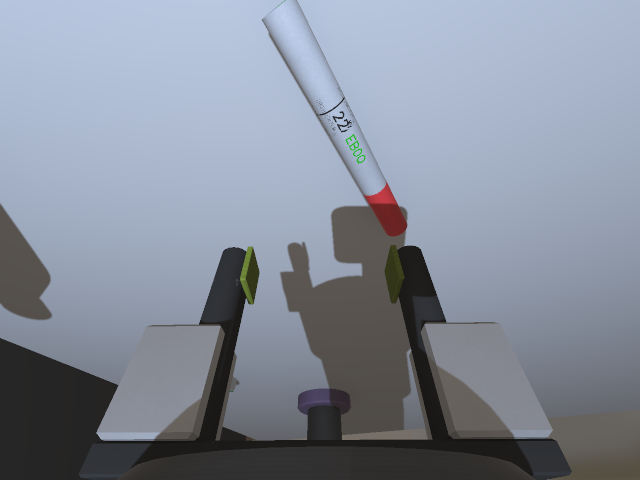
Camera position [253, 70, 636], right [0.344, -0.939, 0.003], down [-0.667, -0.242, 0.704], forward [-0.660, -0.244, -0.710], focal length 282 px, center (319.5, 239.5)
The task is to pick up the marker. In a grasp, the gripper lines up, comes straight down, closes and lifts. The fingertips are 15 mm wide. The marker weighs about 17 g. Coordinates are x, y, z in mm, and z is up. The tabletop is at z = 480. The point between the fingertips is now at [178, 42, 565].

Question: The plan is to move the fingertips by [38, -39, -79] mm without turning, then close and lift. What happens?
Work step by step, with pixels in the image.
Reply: Open fingertips: [369, 116] and [463, 115]
Their height above the table: 6 mm
Way in: a finger hits the marker at [349, 134].
Answer: A finger hits the marker on the way in.
